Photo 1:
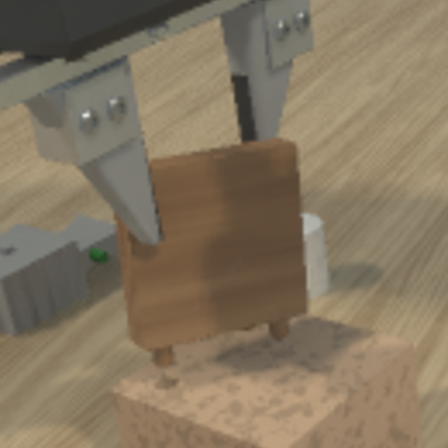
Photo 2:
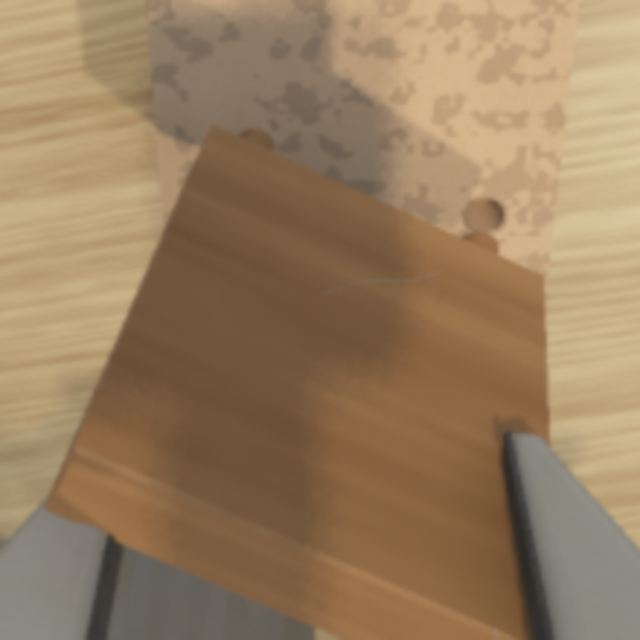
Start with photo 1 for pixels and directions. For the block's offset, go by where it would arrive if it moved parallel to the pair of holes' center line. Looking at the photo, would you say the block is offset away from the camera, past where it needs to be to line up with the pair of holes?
No

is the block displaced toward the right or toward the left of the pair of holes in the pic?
toward the right

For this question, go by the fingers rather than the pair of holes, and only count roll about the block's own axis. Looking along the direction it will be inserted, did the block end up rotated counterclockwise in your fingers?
No

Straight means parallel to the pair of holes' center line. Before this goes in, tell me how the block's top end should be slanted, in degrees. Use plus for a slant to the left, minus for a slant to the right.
+4.3°

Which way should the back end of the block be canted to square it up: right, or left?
It should be canted left.

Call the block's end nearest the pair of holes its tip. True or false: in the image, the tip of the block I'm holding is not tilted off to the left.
False

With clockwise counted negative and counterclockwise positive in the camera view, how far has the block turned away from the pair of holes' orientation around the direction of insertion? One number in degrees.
-23.7°

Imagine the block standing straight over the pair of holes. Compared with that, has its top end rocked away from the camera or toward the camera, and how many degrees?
Away from the camera, 9.7 degrees.
